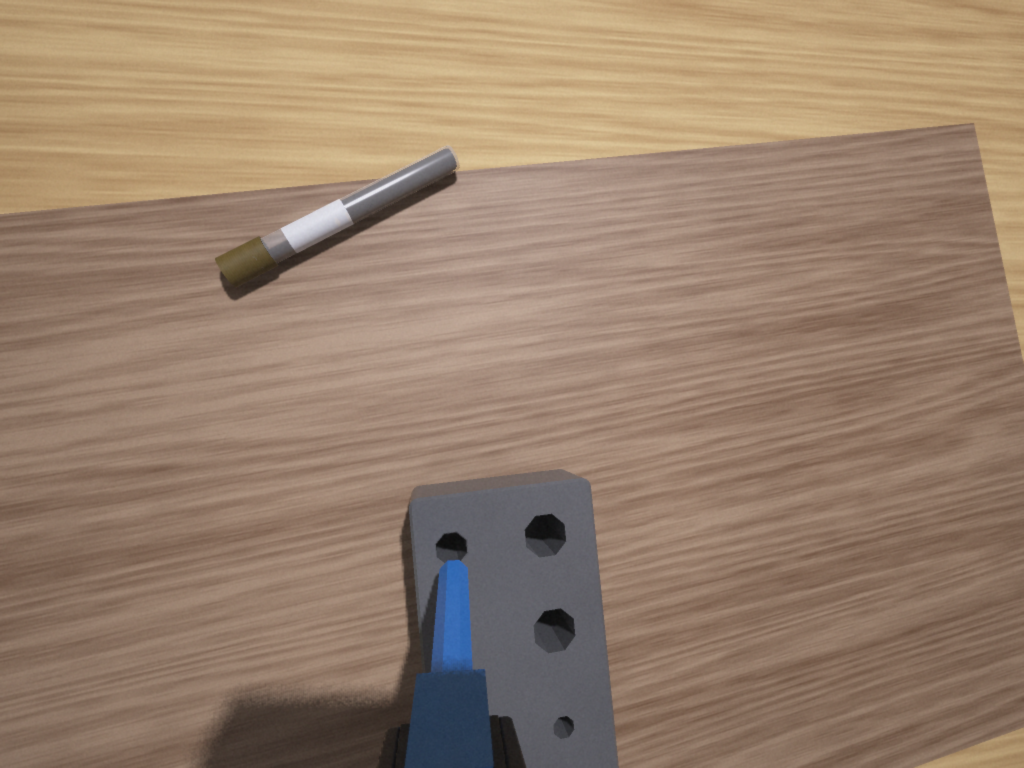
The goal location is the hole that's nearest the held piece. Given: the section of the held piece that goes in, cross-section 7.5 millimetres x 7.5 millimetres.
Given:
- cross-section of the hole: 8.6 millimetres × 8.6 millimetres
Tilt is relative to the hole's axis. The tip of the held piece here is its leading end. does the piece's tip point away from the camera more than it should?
no
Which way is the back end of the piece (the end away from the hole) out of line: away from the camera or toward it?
Away from the camera
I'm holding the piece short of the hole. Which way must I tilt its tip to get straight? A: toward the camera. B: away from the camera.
B
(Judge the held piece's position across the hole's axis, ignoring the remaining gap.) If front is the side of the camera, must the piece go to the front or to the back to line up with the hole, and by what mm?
To the front, 4.6 mm.
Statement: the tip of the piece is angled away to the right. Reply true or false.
true
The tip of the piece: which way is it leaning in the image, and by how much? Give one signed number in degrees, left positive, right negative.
-4°
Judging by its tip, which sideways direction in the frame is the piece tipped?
Right
